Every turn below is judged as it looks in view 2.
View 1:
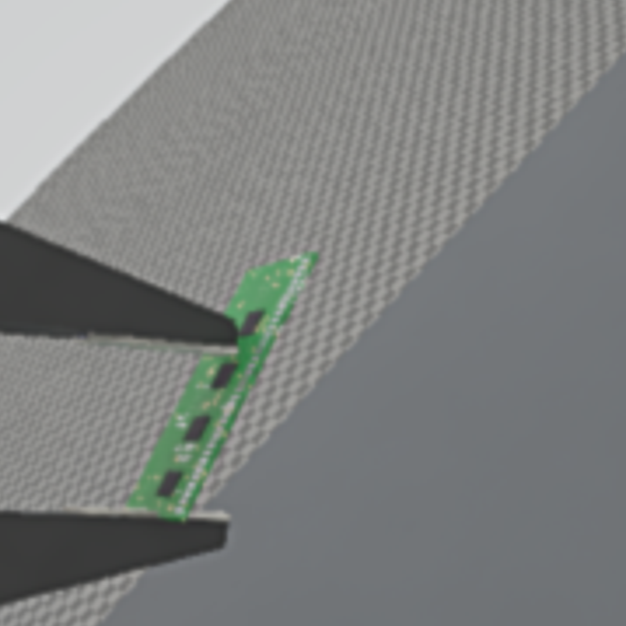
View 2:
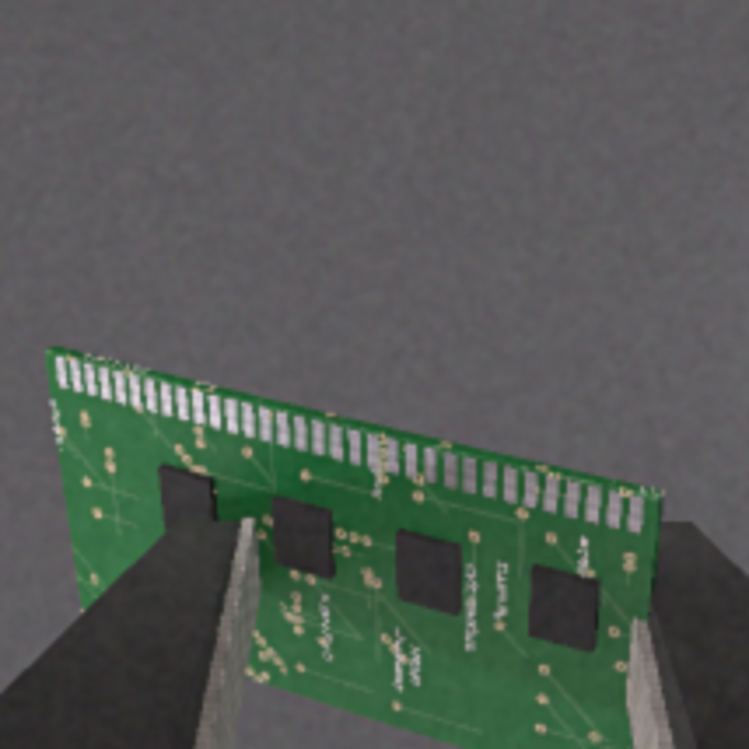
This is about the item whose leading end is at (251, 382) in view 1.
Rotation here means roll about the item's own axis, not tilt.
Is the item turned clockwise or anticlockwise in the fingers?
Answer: Clockwise
